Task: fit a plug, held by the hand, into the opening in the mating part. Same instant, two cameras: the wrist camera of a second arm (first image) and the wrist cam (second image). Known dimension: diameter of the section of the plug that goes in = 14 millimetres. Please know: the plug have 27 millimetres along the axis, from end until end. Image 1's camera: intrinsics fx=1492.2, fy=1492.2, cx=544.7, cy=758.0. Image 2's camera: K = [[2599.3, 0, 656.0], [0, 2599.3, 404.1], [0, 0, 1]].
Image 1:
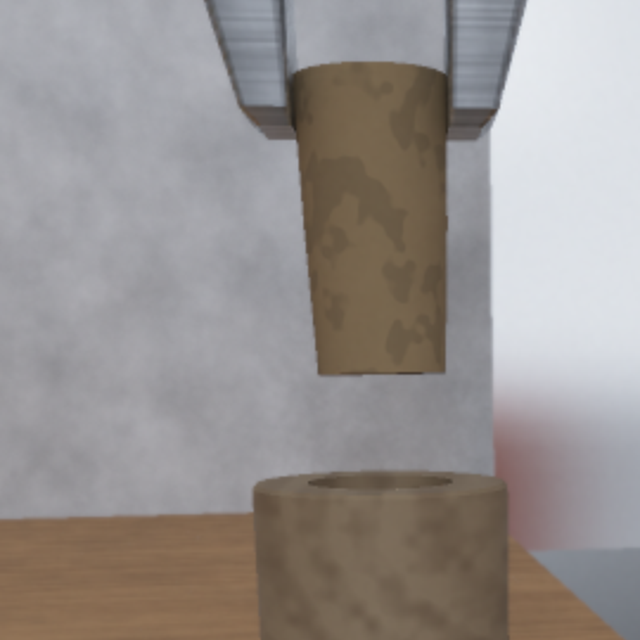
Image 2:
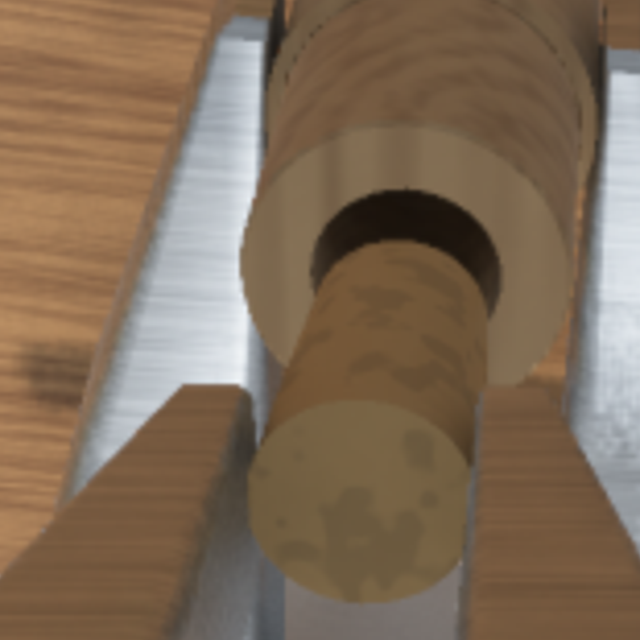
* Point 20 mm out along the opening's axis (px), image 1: [374, 273]
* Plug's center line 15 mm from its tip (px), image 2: [380, 414]
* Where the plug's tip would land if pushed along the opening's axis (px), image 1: [385, 480]
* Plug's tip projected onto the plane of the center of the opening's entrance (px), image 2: [411, 257]
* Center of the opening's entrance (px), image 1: [380, 481]
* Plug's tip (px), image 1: [382, 373]
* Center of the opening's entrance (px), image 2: [406, 276]
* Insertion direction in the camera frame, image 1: [0.00, 0.96, 0.28]
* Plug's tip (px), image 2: [400, 320]
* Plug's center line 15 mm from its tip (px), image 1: [375, 215]

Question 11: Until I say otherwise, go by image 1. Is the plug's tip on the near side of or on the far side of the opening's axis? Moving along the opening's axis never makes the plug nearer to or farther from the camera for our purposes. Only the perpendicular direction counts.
Far side

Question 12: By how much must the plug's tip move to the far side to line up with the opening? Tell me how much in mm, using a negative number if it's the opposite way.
-1.6
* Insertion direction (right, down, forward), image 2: [-0.01, -0.49, 0.87]

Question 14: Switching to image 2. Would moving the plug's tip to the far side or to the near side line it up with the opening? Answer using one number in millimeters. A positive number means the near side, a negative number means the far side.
-1.7

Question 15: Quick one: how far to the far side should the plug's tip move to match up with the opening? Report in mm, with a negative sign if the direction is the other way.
1.7
